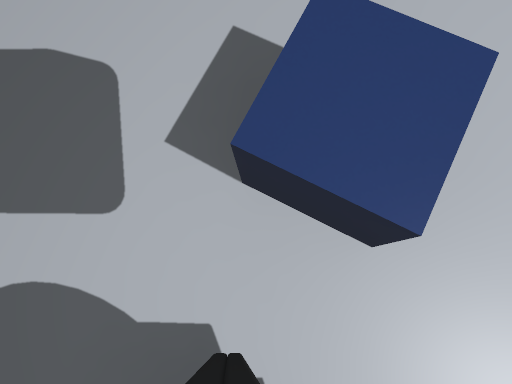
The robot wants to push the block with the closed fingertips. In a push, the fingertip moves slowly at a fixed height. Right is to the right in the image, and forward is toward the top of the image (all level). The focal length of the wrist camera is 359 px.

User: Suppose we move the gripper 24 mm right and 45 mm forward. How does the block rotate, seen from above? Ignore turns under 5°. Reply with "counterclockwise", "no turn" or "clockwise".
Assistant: no turn

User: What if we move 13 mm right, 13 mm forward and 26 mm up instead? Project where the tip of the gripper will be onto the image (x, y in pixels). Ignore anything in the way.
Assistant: (291, 327)

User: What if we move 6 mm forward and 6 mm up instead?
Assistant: (226, 345)
